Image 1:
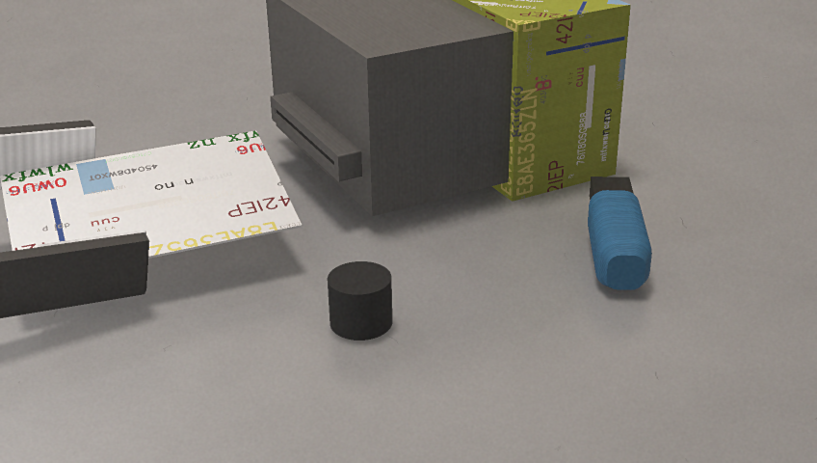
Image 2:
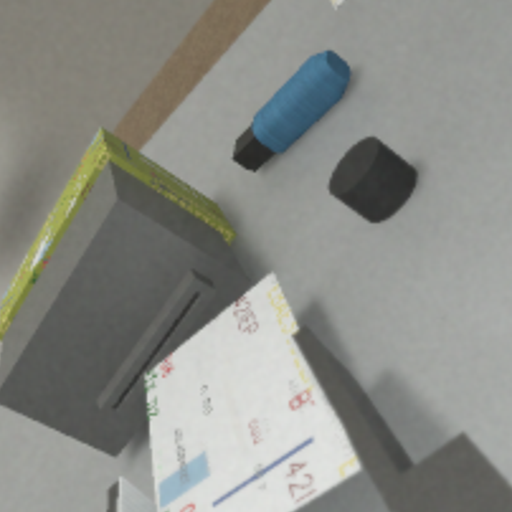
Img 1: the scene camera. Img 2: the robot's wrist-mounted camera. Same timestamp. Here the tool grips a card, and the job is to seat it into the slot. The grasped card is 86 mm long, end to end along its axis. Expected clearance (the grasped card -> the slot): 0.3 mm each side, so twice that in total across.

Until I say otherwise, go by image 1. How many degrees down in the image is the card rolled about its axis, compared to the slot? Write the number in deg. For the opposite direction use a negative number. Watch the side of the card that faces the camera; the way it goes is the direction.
12

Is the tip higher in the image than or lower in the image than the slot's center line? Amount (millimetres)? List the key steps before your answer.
Tip at (278, 176), slot at (302, 136)
Gap along the axis ≈ 18.8 mm
Pushed straight in, it lands at (330, 164)
Its miss has a component of 33.2 px down in the image
Scale that way ≈ 2.88 px/mm
Offset = 33.2 / 2.88 = 11.5 mm
Answer: Lower, 11.5 mm

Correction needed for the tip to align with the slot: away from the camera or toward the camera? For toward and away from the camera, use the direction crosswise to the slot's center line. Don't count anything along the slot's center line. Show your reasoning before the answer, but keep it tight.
Image 1: tip at (278, 176), slot at (302, 136)
Image 2: tip at (206, 326), slot at (154, 354)
Let g be the gap along the axis, d the offset away from image 1's camera, and s the offset downward in image 1
s ≈ 11.5 mm
In image 1 it looks 10.7 mm out along the axis: 0.94 g + 0.33 d - 0.01 s = 10.7
In image 2 it looks -4.8 mm out along the axis: 0.49 g + 0.82 d + 0.3 s = -4.8
Solving: g = 19.0 mm, d = -21.4 mm
Answer: Away

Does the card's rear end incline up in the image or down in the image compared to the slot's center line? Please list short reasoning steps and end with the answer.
Tip at (278, 176)
50 mm back along its center line: (126, 204)
If it were straight, that would be at (129, 209)
The difference has a component of 5.3 px up in the image
At about 3.17 px/mm, that's 5.3 / 3.17 = 1.7 mm
Its rear end leans asin(1.7 / 50) = 2° that way, so its tip points down in the image
Answer: Up

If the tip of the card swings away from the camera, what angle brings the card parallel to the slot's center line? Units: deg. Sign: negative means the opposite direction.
6
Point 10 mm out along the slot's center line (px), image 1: (276, 142)
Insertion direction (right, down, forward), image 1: [0.89, -0.23, 0.40]
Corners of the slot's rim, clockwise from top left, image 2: (195, 294), (199, 296), (117, 408), (114, 407)
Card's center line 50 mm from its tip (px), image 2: (230, 427)
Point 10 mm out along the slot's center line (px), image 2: (158, 368)
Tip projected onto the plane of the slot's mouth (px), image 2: (196, 302)

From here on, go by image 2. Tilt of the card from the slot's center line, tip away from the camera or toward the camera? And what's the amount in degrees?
Toward, 4°

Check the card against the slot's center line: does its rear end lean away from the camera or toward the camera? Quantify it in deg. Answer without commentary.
Away, 4°
